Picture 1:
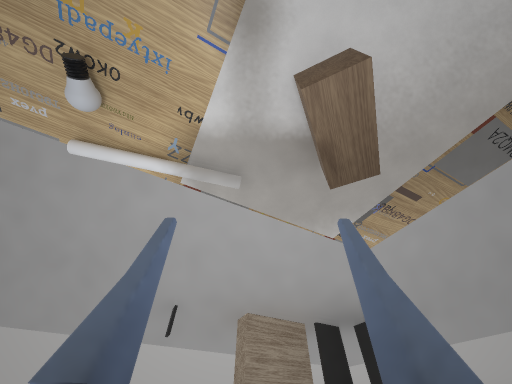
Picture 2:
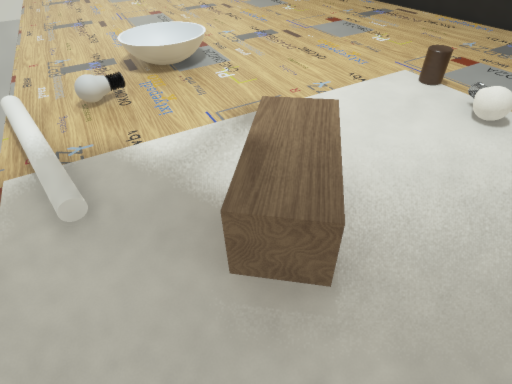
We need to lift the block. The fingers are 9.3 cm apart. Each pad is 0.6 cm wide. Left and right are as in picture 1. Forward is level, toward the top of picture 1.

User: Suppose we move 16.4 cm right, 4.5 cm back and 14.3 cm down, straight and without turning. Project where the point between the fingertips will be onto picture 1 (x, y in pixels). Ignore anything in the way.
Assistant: [390, 155]

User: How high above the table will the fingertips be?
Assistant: 0.7 cm

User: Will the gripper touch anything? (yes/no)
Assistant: yes
